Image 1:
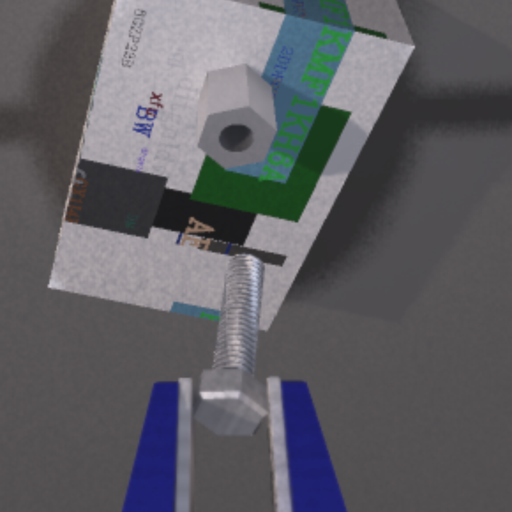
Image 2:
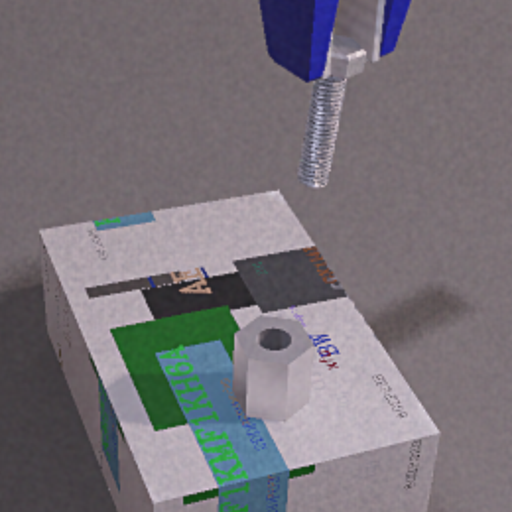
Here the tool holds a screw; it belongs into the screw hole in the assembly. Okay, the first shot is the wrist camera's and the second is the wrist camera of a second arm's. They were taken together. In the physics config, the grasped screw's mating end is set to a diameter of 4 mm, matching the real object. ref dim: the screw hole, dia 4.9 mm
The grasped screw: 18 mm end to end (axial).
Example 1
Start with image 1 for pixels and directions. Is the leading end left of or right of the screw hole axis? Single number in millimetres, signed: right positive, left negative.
+0.3

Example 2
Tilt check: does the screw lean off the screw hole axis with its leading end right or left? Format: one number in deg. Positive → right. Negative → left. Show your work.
Leading end at (245, 265)
10 mm back along its center line: (236, 342)
If it were straight, that would be at (250, 342)
The difference has a component of 13.5 px left
At about 10.5 px/mm, that's 13.5 / 10.5 = 1.3 mm
Its tail end leans asin(1.3 / 10) = 7° that way, so its leading end points right
So: +7

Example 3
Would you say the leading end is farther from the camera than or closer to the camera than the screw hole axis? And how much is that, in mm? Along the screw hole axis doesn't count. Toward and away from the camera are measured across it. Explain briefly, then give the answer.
Image 1: leading end at (245, 265), screw hole at (236, 138)
Image 2: leading end at (312, 180), screw hole at (274, 339)
Let g be the gap along the axis, d the offset away from image 1's camera, and s the offset to the right in image 1
s ≈ 0.3 mm
In image 1 it looks 13.5 mm out along the axis: 0.61 g + 0.8 d = 13.5
In image 2 it looks 3.5 mm across the axis (right is positive): -0.68 d - 0.74 s = 3.5
Solving: g = 29.3 mm, d = -5.5 mm
So: Closer, 5.5 mm
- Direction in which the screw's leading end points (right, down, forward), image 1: [0.17, -0.61, 0.78]
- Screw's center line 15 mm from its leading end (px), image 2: (332, 69)
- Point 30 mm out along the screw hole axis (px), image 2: (284, 157)
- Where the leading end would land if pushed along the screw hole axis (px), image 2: (298, 360)
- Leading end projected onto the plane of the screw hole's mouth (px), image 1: (236, 105)
